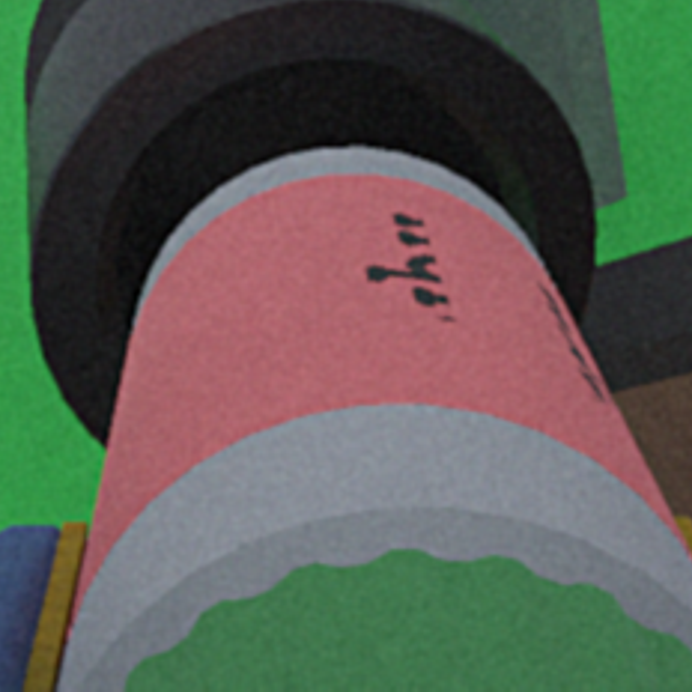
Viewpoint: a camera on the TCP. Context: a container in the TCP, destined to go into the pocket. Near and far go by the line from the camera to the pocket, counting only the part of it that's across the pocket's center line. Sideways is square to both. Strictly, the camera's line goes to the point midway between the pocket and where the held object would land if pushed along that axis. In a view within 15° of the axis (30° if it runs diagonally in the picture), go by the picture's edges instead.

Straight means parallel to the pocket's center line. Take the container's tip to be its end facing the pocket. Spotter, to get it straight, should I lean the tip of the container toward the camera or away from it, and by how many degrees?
Toward the camera, 10°

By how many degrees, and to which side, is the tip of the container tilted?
5° to the right

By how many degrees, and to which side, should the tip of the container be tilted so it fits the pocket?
5° to the left
